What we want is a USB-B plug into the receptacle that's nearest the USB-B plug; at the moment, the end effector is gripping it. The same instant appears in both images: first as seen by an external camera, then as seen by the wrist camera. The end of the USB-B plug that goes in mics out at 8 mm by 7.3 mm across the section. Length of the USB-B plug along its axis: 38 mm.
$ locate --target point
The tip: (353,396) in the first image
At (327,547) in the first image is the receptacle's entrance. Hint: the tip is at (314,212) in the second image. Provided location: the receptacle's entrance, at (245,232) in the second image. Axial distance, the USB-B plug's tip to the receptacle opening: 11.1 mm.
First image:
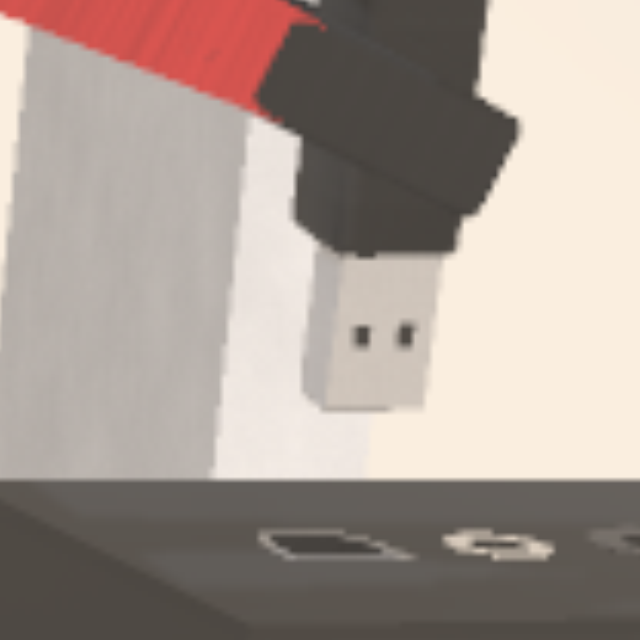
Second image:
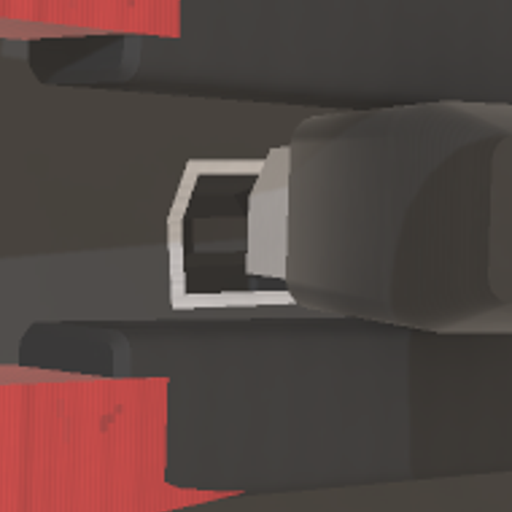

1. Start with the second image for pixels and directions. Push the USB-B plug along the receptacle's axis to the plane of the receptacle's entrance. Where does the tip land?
(260,231)
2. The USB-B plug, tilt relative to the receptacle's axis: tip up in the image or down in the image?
Up
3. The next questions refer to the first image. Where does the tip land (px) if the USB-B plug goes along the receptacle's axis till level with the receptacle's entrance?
(338,546)
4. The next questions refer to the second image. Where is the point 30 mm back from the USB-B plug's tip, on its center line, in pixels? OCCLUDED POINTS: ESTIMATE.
(496,218)
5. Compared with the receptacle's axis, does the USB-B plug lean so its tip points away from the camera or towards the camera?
Away
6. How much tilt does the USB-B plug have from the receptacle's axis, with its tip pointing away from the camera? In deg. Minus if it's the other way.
4
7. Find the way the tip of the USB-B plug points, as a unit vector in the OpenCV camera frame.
[-0.41, -0.02, 0.91]
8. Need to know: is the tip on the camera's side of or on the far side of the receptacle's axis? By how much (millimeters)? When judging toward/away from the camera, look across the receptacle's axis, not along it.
Far side, 0.9 mm
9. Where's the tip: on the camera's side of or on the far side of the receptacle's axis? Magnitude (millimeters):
Far side, 0.9 mm
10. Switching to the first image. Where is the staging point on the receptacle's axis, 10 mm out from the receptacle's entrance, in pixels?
(341,411)
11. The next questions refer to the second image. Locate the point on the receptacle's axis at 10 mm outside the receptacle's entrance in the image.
(293,215)
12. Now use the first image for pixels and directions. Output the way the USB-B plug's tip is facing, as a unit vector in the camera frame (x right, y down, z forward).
[-0.12, 0.99, 0.10]
